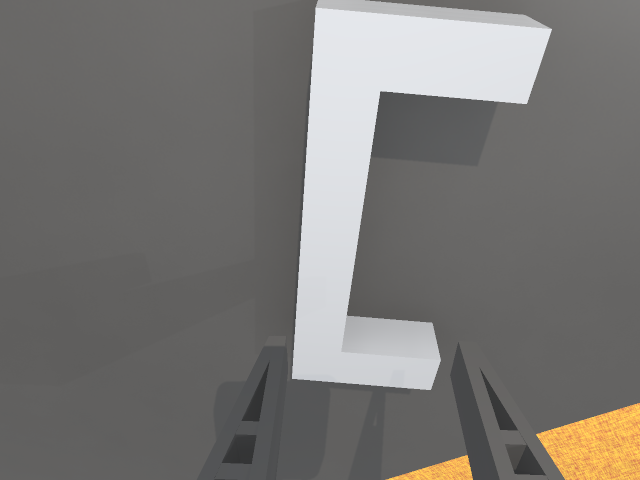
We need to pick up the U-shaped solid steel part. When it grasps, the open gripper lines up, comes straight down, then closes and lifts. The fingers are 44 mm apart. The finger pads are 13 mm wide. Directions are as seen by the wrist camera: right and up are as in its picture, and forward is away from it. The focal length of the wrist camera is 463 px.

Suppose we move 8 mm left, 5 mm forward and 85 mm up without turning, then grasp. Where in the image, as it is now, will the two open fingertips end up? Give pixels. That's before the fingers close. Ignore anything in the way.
[260, 40] and [420, 42]

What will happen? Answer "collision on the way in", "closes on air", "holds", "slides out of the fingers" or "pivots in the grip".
collision on the way in
